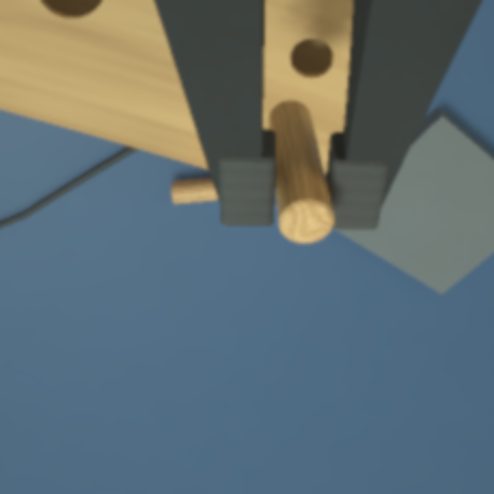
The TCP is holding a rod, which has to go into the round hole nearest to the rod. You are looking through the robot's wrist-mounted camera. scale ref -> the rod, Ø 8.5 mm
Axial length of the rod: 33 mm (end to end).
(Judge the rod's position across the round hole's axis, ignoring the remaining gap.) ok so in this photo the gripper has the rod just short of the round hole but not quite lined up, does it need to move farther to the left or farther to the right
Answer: farther to the right

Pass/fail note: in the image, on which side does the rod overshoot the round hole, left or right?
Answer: Left

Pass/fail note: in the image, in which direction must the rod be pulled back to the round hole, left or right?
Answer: Right

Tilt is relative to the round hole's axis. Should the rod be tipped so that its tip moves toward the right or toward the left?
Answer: Its tip should move toward the right.

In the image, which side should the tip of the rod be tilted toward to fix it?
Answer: Right

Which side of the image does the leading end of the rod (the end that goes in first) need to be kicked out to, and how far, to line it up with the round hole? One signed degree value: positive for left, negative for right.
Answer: -4°

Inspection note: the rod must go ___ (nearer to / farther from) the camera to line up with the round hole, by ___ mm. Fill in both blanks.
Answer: Nearer to, 1.5 mm

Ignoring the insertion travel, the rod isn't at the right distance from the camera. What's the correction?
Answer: Bring it closer to the camera.
